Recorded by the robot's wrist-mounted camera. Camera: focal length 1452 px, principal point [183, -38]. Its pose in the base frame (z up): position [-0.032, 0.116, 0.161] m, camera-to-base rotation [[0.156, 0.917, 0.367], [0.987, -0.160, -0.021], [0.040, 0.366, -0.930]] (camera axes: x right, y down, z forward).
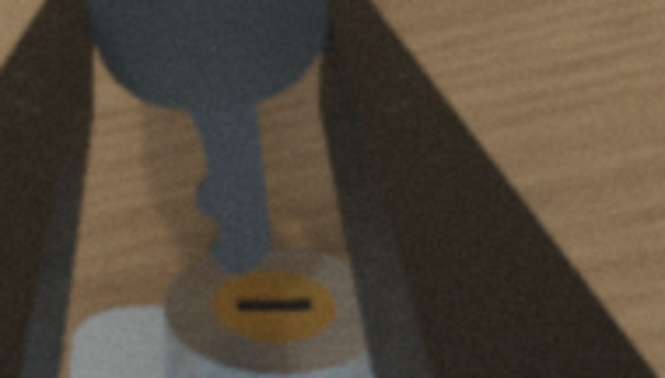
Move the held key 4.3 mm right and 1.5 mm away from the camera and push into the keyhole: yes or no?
No. Tilt the held key's tail end 7° right and 5° towards the camera, pivoting on its leading end. Roll it 2° counterclockwise, as seen from its tail end. Then make that move, and guide it straight in.

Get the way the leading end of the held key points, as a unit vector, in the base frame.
[0.99, -0.05, 0.10]

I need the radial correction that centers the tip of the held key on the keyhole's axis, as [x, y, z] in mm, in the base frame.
[0.7, 4.3, -1.0]

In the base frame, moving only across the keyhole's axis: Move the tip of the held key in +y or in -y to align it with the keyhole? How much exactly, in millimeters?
4.3 mm +y
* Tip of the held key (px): [238, 270]
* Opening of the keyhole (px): [274, 305]
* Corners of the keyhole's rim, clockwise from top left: [235, 300], [311, 298], [313, 310], [237, 312]
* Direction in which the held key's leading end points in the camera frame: [0.11, 0.96, 0.27]
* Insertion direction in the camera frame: [0.00, 0.93, 0.37]
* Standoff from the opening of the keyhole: 5.5 mm
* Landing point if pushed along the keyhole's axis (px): [237, 311]
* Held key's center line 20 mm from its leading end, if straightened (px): [240, 113]
